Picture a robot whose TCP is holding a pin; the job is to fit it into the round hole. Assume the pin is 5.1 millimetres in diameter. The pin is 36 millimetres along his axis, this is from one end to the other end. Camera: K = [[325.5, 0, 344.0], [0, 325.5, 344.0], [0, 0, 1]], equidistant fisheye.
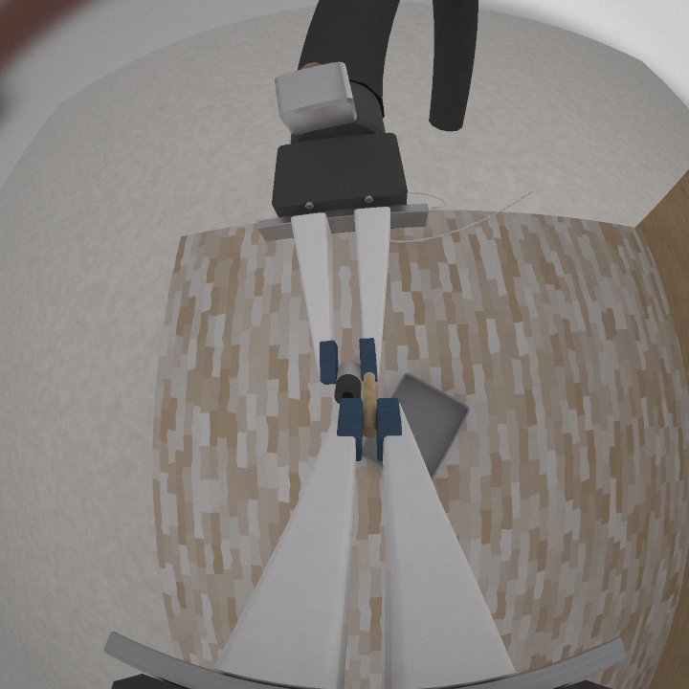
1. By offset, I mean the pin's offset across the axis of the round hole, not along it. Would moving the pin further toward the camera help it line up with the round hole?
No
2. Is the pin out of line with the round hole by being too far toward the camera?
Yes
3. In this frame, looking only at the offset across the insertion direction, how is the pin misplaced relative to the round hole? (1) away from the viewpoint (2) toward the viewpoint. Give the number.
2
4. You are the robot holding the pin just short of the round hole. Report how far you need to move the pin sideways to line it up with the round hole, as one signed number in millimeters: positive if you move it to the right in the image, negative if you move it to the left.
-9 mm
